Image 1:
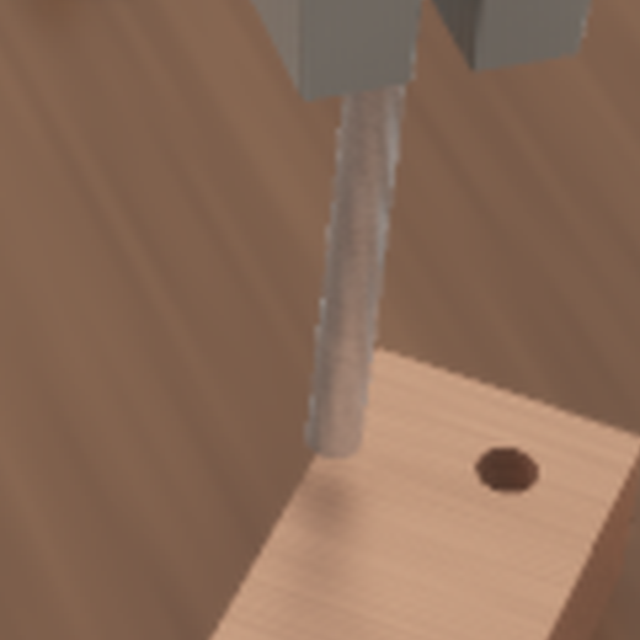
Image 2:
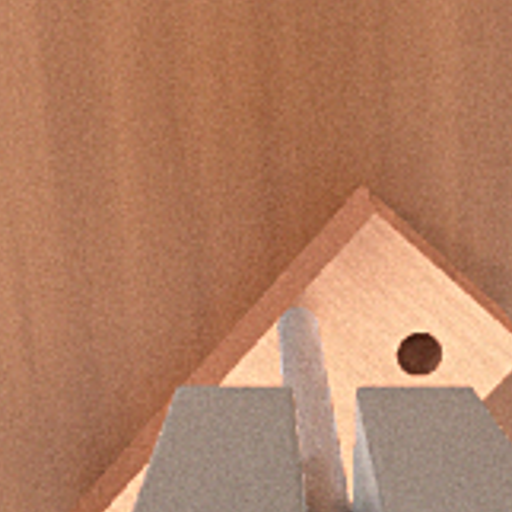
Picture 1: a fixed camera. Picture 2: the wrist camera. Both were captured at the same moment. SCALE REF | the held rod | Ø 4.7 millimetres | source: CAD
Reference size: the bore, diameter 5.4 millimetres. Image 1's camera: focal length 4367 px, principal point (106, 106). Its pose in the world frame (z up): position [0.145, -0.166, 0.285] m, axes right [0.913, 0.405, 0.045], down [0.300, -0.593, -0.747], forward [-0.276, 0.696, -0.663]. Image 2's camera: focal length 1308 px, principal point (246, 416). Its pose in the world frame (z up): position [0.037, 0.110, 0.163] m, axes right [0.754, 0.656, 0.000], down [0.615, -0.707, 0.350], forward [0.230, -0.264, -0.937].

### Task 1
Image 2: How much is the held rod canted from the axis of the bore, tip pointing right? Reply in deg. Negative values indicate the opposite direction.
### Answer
0
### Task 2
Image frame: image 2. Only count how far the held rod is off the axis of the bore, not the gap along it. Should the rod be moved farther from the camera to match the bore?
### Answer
Yes
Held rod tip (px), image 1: (334, 439)
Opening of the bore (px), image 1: (507, 470)
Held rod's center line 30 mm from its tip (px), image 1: (364, 177)
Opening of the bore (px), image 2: (419, 354)
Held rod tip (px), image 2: (298, 327)
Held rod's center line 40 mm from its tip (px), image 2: (315, 463)
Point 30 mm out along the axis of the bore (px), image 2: (458, 451)
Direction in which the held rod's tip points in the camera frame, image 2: [0.00, -0.35, 0.94]
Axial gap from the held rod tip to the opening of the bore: 3.3 mm
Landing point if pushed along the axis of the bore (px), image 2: (297, 319)
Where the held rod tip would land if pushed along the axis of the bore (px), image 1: (331, 466)
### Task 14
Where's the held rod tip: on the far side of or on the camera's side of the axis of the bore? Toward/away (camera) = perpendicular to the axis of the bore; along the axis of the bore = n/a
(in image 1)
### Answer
Camera's side
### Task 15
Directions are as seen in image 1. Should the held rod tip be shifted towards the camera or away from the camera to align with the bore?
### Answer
Away
